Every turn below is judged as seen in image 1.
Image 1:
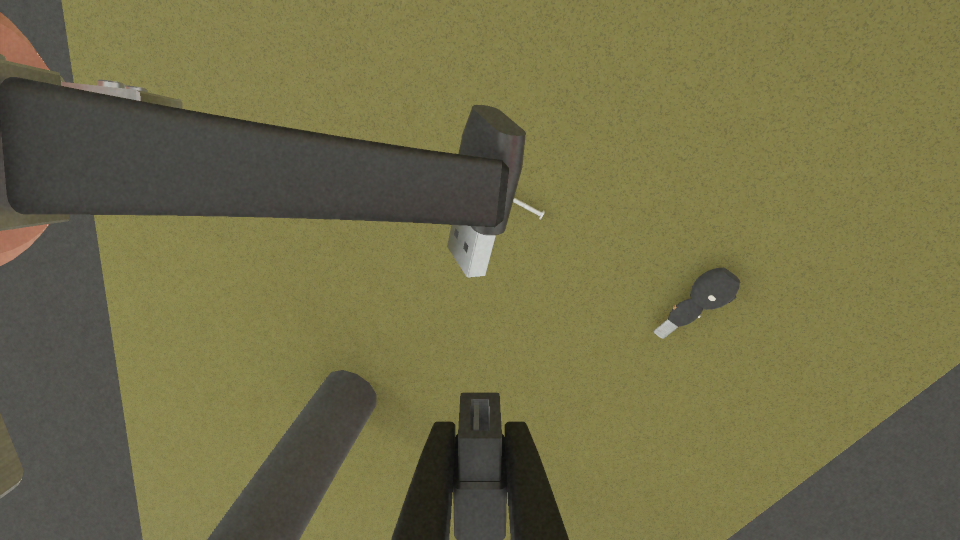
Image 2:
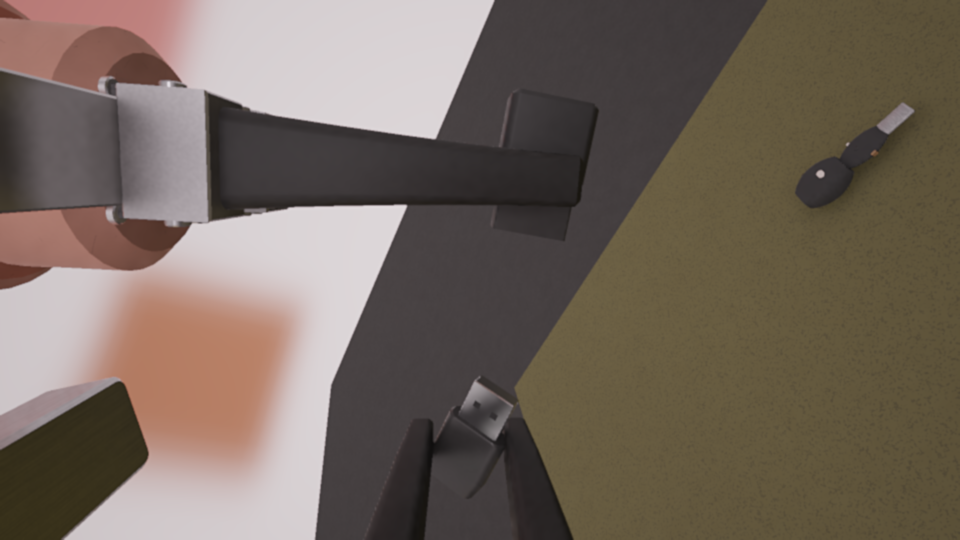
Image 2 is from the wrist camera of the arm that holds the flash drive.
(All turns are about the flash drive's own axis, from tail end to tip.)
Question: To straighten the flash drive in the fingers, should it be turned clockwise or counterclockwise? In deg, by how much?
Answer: 28 degrees clockwise
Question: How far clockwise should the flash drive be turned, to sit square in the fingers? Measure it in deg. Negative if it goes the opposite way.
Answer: 28
